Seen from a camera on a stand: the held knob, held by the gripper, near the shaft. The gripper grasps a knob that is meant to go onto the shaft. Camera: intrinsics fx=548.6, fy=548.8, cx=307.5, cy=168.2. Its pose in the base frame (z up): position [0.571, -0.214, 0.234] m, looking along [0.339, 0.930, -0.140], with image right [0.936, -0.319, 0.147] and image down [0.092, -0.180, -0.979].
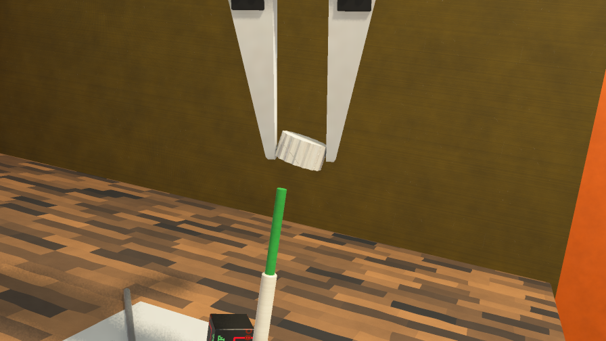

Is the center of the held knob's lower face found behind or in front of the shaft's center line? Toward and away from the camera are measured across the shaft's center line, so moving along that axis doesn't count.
behind

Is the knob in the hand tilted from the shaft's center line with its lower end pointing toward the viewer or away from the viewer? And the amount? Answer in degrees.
away, 2 degrees

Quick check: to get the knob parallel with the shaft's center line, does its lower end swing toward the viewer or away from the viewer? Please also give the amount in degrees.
toward, 2 degrees

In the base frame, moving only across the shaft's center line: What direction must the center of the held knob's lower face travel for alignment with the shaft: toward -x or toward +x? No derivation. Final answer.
-x

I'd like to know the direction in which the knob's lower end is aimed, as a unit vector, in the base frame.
[-0.17, 0.09, -0.98]

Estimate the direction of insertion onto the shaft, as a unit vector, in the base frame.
[0.00, 0.00, -1.00]

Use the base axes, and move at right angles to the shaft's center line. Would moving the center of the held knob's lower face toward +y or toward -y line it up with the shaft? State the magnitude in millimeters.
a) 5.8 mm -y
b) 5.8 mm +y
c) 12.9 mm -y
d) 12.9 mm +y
c

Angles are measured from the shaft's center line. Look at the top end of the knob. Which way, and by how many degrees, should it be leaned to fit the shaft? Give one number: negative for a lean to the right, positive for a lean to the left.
+11°

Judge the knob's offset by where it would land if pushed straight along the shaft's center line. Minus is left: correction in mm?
-6.4 mm

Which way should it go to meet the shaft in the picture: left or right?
Left

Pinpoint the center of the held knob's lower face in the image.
(297, 162)

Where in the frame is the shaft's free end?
(281, 188)

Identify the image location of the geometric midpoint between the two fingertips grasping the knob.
(301, 159)

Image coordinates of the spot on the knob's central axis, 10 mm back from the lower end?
(303, 145)

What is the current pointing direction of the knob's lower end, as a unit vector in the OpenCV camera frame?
[-0.33, 0.93, 0.16]

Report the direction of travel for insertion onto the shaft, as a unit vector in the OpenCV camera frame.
[-0.15, 0.98, 0.14]

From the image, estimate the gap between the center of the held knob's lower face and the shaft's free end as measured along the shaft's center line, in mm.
13.5 mm

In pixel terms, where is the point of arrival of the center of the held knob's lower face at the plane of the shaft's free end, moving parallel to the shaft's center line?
(294, 185)

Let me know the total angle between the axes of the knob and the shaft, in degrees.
11 degrees
